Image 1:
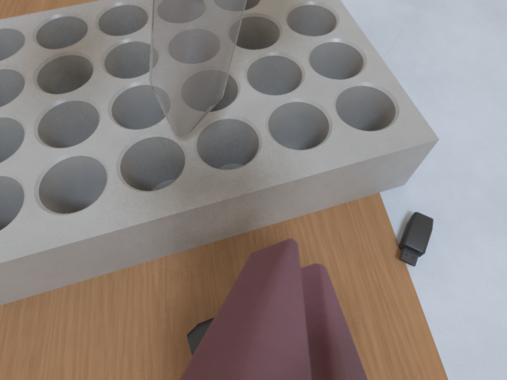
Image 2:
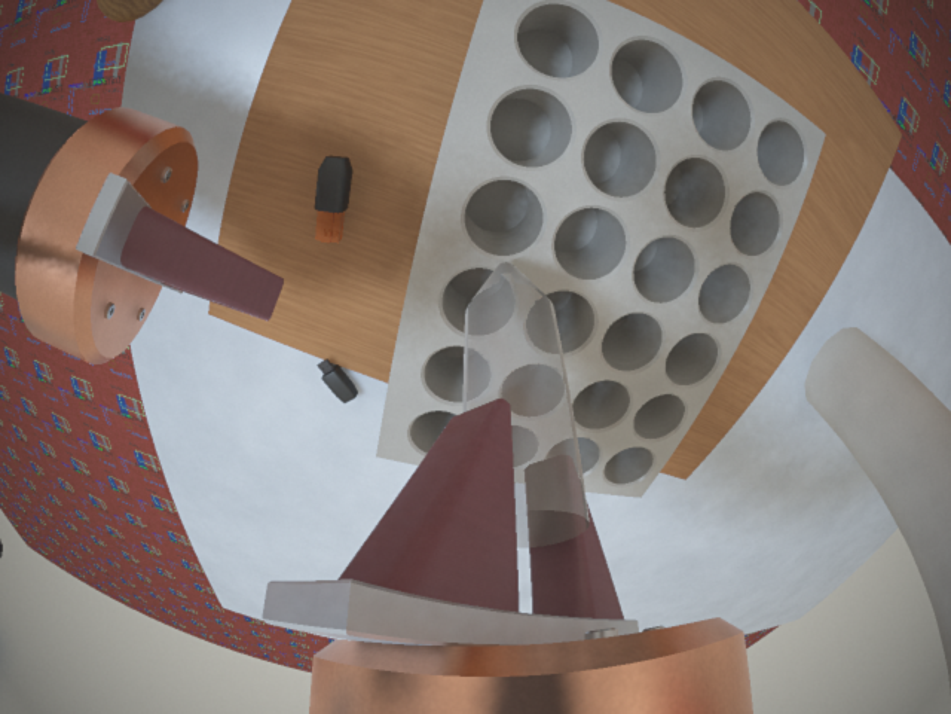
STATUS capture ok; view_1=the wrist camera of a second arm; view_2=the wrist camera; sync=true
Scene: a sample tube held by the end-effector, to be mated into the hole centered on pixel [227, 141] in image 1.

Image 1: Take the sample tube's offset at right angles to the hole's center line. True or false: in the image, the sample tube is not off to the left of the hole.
False

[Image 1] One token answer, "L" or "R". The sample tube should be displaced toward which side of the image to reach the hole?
R

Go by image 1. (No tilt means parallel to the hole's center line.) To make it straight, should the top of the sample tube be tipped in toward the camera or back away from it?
It should be tipped 5 degrees in toward the camera.

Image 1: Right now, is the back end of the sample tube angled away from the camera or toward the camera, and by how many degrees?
Away from the camera, 5 degrees

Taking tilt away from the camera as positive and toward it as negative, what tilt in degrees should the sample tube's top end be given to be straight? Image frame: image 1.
-5°

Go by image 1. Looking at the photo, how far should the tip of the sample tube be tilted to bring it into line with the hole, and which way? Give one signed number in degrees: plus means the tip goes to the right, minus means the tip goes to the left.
18°

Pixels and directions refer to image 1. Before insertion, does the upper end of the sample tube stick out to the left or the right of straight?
right
